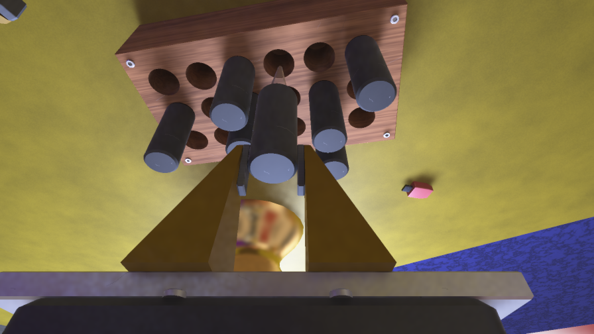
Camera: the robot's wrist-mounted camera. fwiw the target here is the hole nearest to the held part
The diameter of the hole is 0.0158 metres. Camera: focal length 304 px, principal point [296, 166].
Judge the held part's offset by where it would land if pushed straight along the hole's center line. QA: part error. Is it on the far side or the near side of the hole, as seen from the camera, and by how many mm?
Near side, 3.7 mm

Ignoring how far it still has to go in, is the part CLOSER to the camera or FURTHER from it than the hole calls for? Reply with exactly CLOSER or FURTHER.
CLOSER

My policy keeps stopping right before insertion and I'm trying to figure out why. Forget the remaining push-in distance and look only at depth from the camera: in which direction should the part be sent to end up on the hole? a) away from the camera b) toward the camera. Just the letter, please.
a
